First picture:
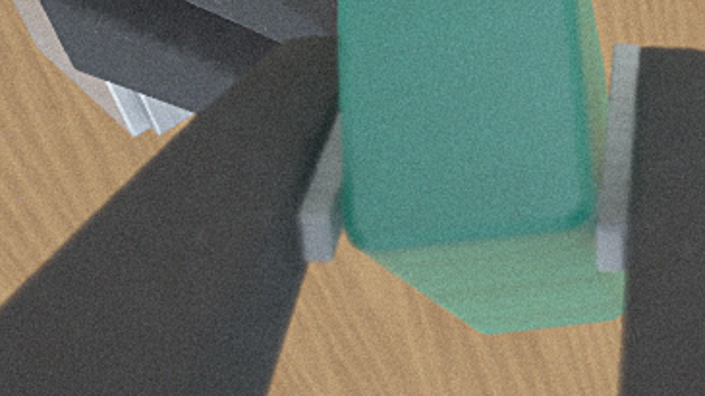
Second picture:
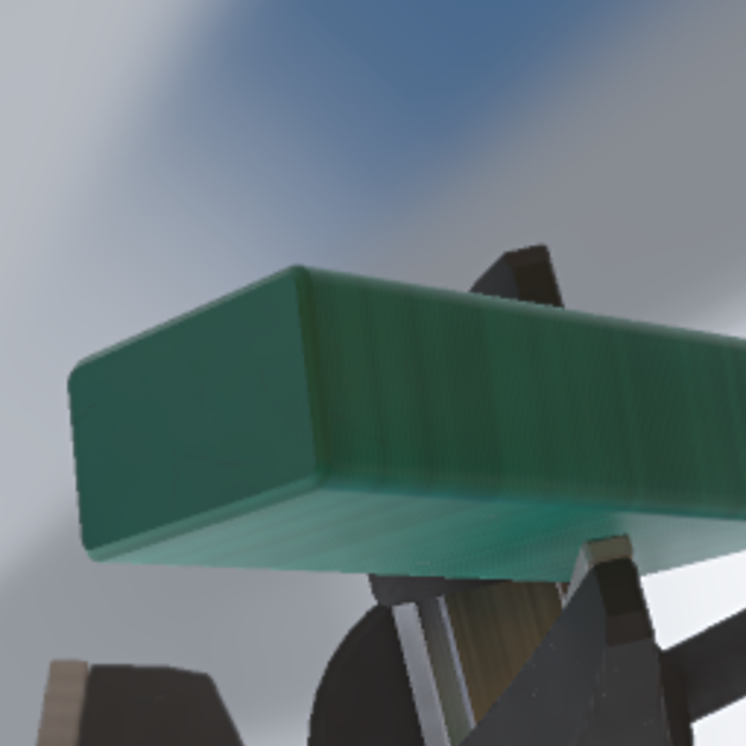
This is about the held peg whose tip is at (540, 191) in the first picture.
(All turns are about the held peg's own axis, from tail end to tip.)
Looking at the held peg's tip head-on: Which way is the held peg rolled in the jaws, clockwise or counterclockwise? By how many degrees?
clockwise, 8 degrees
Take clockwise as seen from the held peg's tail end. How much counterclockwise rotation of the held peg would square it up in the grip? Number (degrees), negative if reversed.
-8
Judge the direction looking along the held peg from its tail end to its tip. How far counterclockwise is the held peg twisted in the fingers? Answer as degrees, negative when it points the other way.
8
